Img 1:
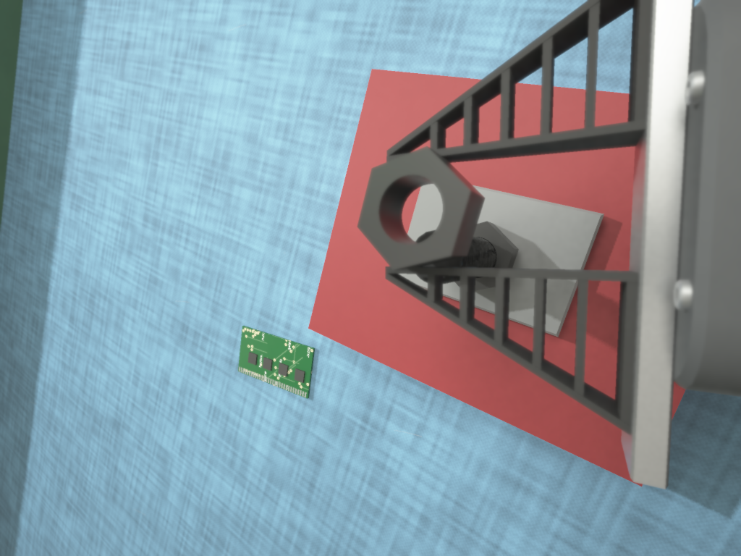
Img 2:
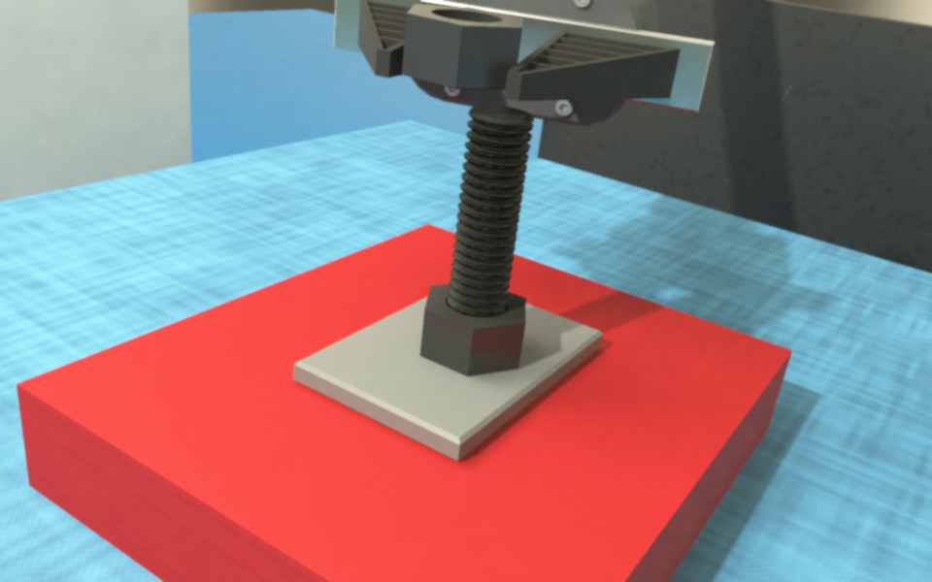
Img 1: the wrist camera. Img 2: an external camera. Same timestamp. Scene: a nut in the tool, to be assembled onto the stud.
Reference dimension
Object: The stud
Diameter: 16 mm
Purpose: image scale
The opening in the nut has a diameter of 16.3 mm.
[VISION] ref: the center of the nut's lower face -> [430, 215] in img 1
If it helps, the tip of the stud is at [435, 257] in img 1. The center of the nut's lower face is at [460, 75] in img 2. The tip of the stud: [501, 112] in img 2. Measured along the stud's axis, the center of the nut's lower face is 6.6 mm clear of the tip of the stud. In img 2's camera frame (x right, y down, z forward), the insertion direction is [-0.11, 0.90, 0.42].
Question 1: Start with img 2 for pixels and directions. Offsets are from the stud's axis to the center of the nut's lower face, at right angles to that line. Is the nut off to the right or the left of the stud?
It's off to the left.
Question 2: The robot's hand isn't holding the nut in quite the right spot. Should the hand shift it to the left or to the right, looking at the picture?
It should shift it to the right.
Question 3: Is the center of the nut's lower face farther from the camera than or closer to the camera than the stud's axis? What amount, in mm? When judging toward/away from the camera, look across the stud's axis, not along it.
3.5 mm farther
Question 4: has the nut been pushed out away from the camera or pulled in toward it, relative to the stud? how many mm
pushed out away from the camera, 3.5 mm
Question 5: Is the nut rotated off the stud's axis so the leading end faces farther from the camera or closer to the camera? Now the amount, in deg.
1° farther
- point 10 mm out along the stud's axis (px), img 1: [422, 257]
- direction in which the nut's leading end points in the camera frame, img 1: [0.49, -0.05, 0.87]
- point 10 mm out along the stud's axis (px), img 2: [507, 69]
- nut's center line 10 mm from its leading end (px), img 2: [465, 31]
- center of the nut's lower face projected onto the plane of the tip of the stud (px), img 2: [457, 103]
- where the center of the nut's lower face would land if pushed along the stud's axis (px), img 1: [437, 217]
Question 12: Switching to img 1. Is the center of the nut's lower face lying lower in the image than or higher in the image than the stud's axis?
higher
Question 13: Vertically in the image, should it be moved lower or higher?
Lower
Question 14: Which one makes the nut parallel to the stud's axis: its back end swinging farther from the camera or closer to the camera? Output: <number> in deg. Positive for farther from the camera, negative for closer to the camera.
-1
